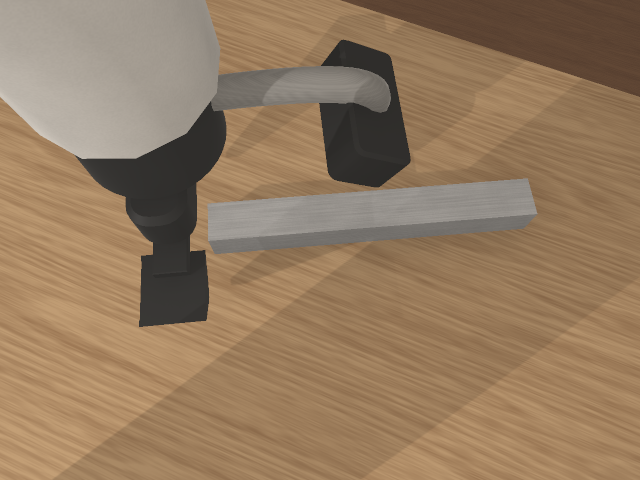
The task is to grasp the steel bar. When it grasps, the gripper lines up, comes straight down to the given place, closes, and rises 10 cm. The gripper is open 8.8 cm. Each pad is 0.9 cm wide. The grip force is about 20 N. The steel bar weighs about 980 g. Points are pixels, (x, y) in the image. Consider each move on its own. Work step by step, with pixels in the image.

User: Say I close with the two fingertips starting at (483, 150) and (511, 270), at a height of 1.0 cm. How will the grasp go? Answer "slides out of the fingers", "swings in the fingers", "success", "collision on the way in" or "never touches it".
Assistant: Way in: clear.
The fingers overlap it by 1.4 cm from their tips.
Width at the pads: 2.5 cm
Once gripped, the pads press on it head-on.
Weight: about 980 g
Center of mass: (370, 216), 8.5 cm horizontally from the middle of where it's gripped
That's more twist than the pads can resist.
Answer: swings in the fingers

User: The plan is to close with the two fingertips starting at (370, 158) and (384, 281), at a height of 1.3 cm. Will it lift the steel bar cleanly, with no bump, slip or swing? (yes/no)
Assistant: Way in: clear.
The fingers overlap it by 1.0 cm from their tips.
Width at the pads: 2.5 cm
Once gripped, the pads press on it head-on.
Weight: about 980 g
Center of mass: (370, 216), 0.4 cm horizontally from the middle of where it's gripped
The pads can hold that.
Answer: yes
